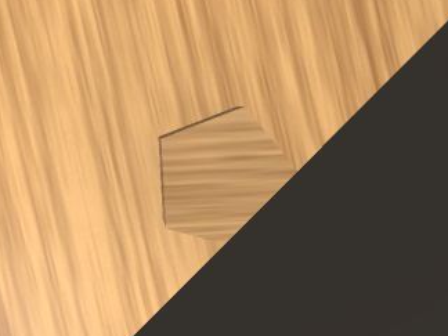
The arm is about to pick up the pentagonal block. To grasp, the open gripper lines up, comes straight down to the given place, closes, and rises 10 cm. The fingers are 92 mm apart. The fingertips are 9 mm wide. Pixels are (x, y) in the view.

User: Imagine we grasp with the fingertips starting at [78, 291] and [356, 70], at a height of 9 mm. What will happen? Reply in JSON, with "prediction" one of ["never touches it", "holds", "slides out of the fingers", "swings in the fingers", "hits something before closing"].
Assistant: {"prediction": "holds"}
